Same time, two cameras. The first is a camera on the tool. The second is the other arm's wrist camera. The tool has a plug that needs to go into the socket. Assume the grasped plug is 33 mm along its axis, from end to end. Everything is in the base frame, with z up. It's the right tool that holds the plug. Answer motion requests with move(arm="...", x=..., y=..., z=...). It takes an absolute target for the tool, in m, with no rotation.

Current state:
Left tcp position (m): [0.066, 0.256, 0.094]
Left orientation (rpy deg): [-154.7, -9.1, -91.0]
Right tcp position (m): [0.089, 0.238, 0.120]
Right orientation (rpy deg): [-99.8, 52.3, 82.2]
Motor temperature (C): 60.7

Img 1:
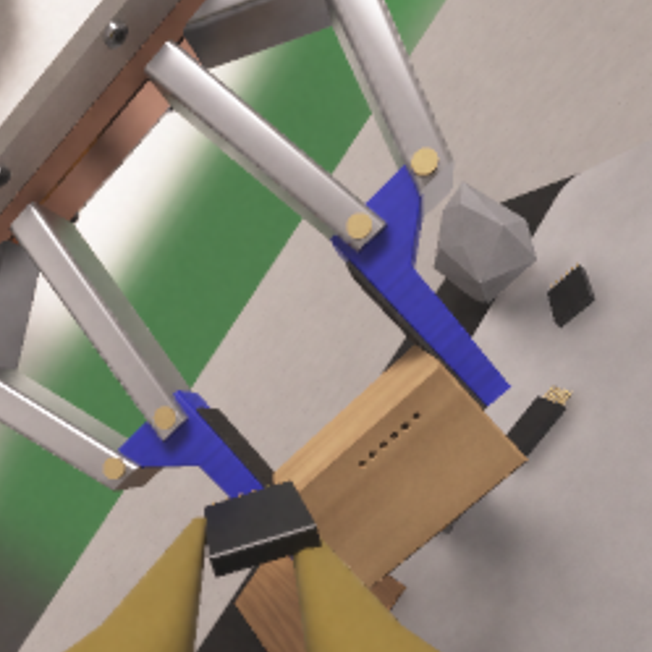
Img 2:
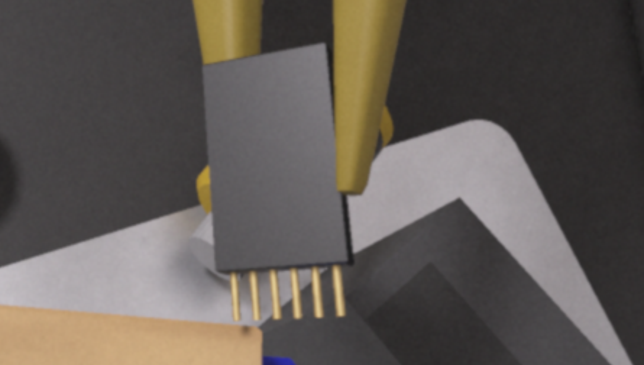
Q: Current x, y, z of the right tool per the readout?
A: [0.089, 0.238, 0.120]
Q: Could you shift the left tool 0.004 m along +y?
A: move(arm="left", x=0.066, y=0.260, z=0.094)
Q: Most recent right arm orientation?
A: [-99.8, 52.3, 82.2]
